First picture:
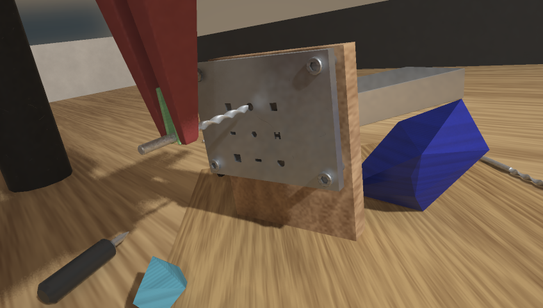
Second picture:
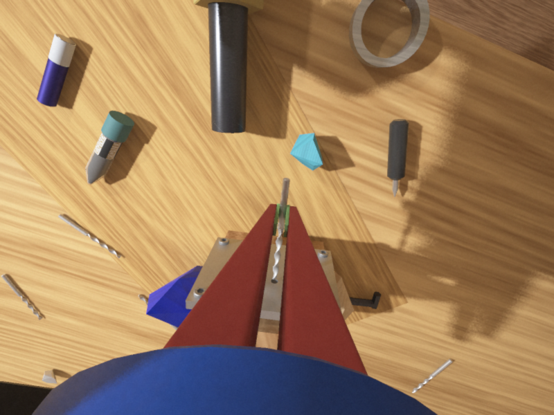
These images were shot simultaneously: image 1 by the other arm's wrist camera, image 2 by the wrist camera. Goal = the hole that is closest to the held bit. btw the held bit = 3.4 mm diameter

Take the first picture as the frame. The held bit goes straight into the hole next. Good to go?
Yes. It's lined up and straight, so push it straight in.
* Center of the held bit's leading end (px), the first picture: [246, 108]
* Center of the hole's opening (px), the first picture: [249, 107]
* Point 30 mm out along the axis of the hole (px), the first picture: [203, 125]
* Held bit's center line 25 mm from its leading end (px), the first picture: [208, 123]
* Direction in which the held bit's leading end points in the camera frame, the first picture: [0.55, -0.34, 0.76]
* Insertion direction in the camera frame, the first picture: [0.55, -0.34, 0.76]
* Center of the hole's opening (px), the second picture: [274, 281]
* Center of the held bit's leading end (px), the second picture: [274, 277]
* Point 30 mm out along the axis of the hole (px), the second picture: [280, 234]
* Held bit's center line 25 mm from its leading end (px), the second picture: [279, 238]
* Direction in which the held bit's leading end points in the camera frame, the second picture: [-0.10, 0.90, 0.43]
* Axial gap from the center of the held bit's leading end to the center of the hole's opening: 2.4 mm
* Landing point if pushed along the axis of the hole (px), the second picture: [274, 281]
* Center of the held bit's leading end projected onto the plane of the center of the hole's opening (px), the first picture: [249, 106]
